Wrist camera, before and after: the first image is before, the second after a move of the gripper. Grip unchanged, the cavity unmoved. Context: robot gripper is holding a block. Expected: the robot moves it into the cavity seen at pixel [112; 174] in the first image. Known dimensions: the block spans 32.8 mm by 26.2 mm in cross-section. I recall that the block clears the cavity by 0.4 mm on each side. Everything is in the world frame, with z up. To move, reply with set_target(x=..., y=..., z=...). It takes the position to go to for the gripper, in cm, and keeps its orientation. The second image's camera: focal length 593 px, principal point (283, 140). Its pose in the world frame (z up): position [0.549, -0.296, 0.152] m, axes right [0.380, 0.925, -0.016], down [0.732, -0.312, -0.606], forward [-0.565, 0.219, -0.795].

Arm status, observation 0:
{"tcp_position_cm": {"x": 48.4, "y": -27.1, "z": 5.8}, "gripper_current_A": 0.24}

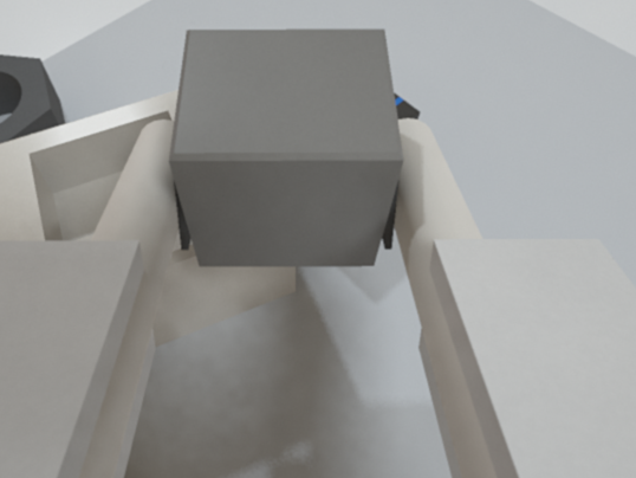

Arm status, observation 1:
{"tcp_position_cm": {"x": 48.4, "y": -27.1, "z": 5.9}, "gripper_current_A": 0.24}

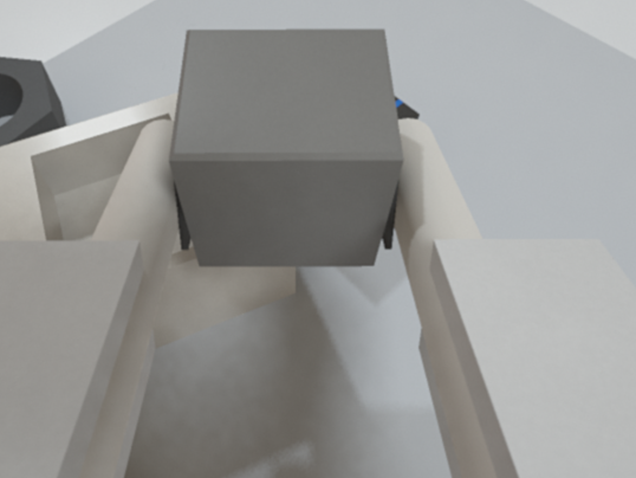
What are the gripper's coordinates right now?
{"x": 48.4, "y": -27.1, "z": 5.9}
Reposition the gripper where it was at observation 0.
set_target(x=48.4, y=-27.1, z=5.8)
